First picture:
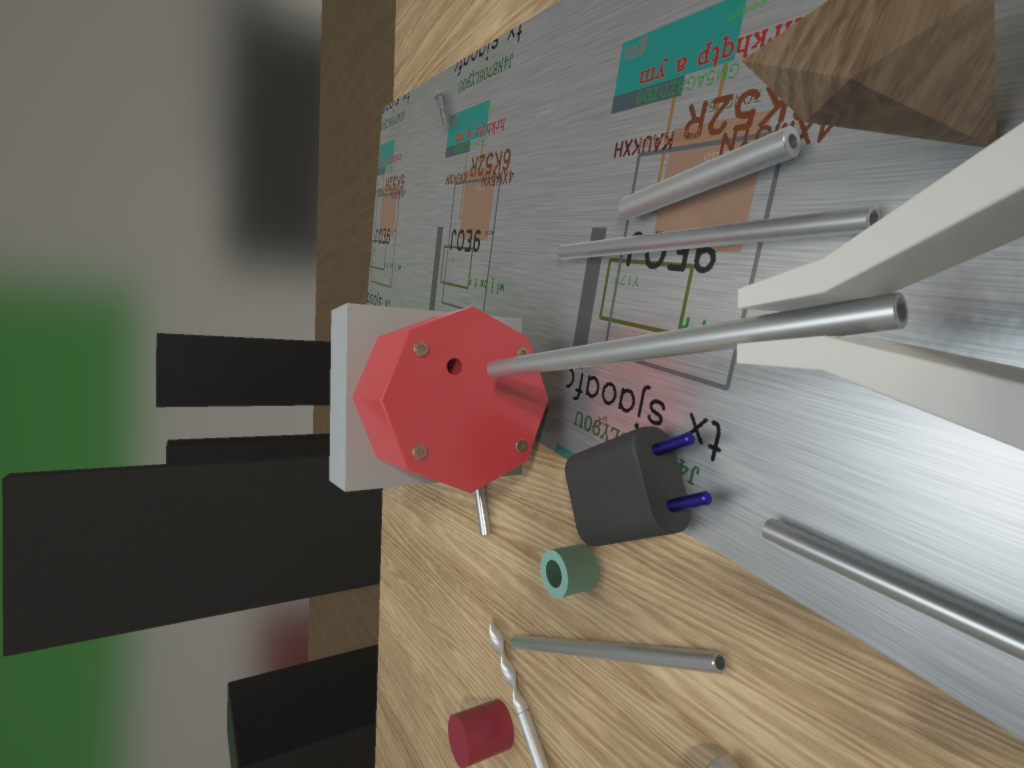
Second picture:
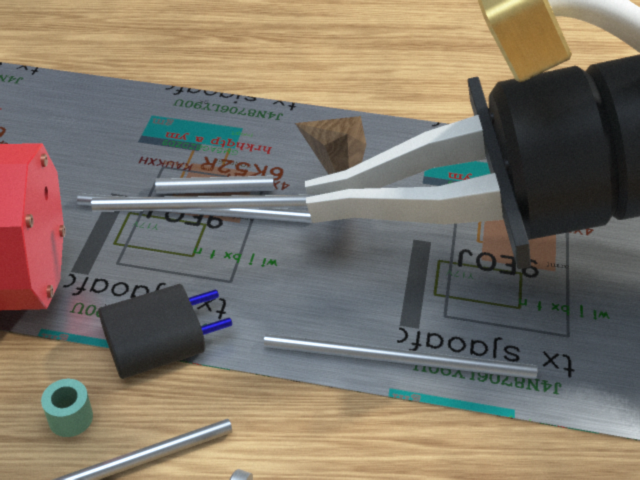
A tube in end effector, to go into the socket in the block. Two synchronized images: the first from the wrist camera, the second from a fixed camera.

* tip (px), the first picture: [494, 369]
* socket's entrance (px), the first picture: [454, 366]
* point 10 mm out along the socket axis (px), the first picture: [465, 365]
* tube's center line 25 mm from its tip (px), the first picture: [535, 363]
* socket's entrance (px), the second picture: [46, 193]
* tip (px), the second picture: [92, 204]
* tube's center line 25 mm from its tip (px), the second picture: [146, 203]
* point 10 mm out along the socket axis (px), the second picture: [68, 192]
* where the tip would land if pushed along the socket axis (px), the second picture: [48, 205]
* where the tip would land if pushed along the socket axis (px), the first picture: [469, 369]
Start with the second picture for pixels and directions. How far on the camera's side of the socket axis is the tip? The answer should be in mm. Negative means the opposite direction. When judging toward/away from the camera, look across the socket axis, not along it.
-3.6
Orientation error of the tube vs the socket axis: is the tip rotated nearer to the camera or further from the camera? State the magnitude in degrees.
5.4° nearer
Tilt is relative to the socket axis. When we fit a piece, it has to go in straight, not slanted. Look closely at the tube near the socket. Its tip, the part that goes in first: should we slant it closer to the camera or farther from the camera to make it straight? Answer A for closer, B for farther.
B
